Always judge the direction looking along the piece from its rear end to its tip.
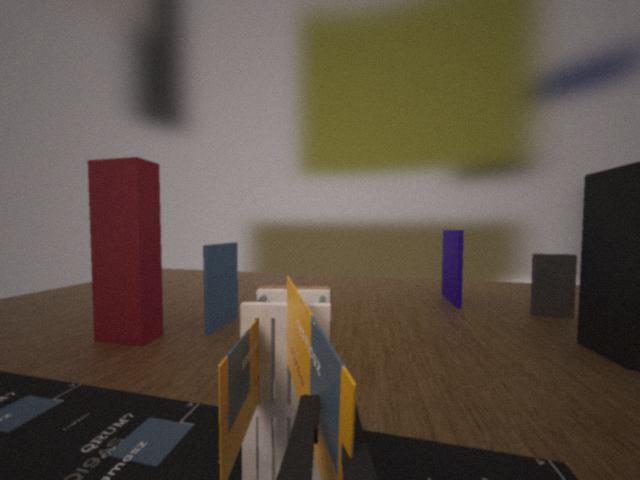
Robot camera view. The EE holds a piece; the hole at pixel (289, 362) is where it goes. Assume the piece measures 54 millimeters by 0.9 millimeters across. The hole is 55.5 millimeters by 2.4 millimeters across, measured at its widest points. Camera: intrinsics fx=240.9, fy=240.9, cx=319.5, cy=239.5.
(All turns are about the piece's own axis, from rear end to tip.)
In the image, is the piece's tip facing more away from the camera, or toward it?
Away
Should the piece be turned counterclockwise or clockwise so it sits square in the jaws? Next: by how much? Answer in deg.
1 deg counterclockwise
